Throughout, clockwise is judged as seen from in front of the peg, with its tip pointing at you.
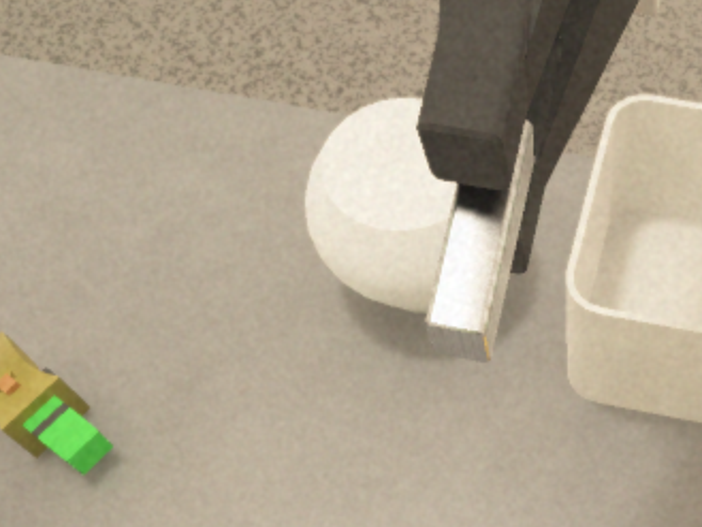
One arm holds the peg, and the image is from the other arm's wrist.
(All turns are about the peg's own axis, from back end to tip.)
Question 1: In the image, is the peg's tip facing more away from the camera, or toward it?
toward
